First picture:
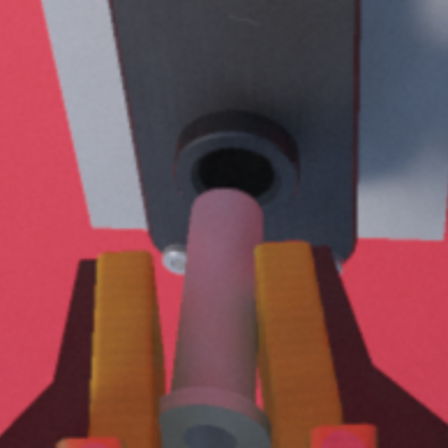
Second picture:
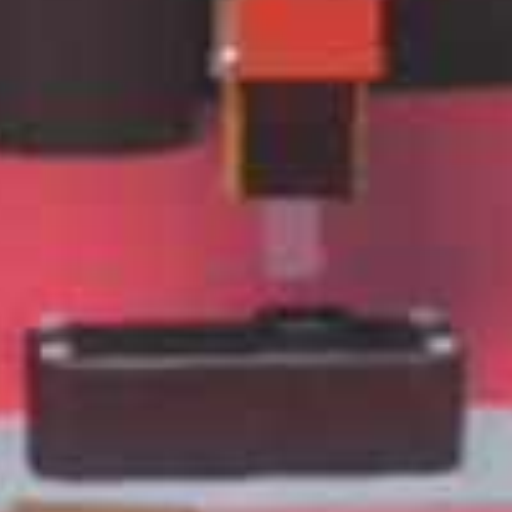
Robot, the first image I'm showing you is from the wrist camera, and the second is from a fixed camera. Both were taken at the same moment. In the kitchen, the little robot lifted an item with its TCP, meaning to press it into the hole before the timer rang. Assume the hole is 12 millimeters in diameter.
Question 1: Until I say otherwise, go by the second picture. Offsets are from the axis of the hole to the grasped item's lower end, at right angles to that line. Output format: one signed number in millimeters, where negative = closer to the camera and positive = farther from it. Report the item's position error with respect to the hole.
-0.9

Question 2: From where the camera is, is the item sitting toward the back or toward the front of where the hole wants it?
front

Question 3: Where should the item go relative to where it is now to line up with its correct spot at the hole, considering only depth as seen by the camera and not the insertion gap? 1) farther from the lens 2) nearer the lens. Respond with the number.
1

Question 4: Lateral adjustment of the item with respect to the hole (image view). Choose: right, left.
Right

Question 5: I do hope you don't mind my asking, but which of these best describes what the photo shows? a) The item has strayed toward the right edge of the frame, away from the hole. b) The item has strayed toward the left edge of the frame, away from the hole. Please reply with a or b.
b

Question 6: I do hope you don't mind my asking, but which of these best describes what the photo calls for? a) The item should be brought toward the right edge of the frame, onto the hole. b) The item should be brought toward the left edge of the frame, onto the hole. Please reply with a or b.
a
